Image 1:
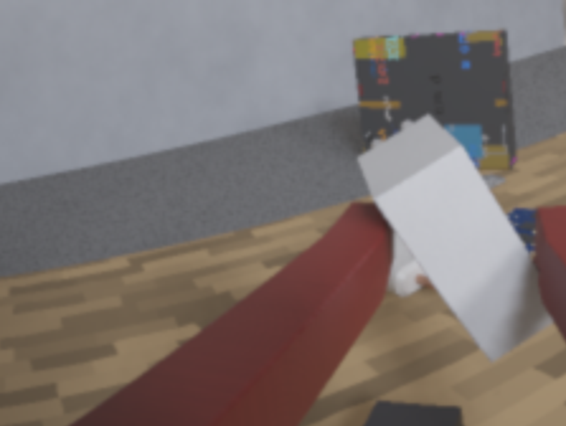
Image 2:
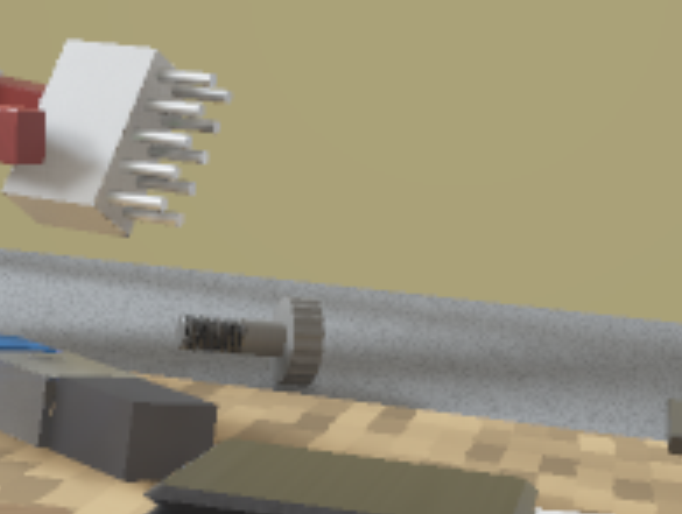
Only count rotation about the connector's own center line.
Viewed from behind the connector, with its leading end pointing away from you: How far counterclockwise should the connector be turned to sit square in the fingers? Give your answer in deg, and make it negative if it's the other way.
-31

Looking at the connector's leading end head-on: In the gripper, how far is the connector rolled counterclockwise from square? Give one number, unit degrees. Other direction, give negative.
-31

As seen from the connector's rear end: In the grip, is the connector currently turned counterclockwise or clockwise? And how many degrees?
31 degrees counterclockwise

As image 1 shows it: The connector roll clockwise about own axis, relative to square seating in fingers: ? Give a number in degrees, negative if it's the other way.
-31

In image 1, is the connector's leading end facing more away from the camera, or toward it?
away
